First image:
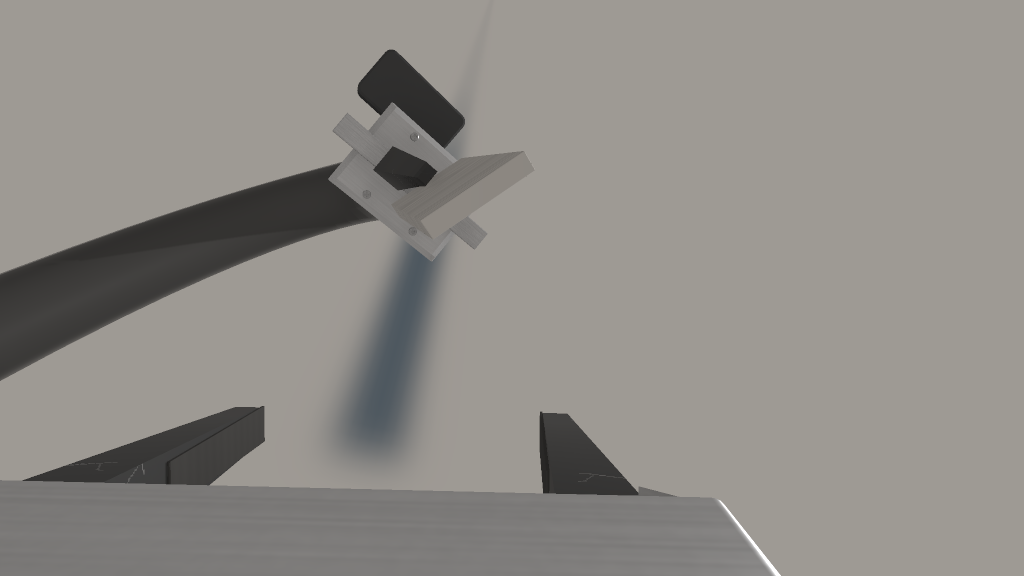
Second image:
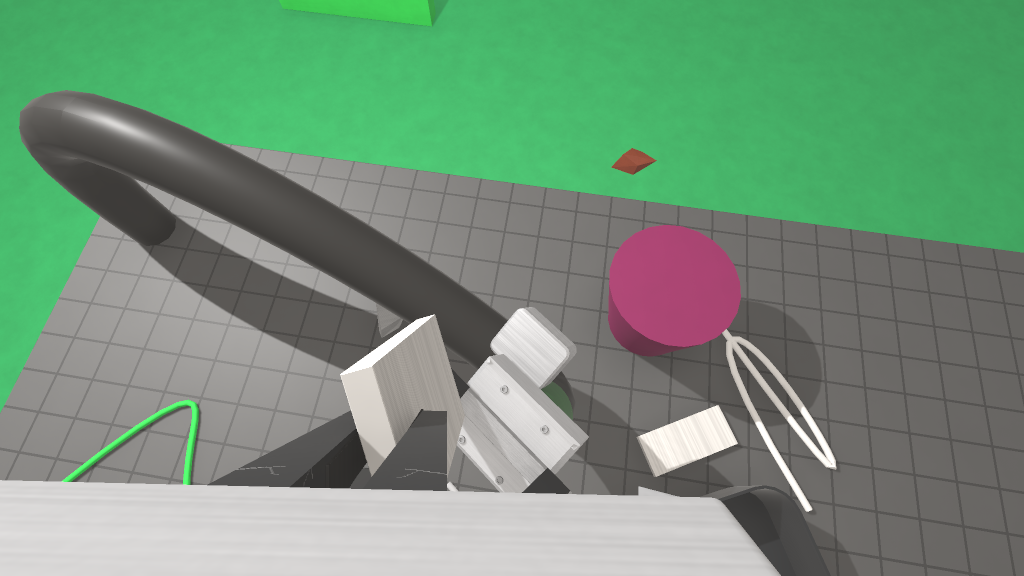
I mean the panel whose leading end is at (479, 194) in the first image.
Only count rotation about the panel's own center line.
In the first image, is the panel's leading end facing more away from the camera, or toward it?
Toward
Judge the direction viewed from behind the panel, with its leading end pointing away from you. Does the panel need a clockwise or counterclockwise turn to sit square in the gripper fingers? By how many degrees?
17° clockwise
